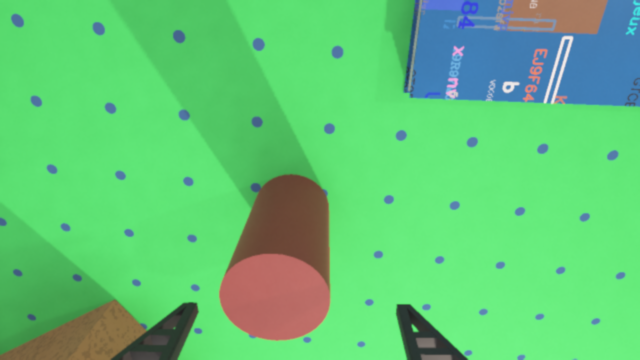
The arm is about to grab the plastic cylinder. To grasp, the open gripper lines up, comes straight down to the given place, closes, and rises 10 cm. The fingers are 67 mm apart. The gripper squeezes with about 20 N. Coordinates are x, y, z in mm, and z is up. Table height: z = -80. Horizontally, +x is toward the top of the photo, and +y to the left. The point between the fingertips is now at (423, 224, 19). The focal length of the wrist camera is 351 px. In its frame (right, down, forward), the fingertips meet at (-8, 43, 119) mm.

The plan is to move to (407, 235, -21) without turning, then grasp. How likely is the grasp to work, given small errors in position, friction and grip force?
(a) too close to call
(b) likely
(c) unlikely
b
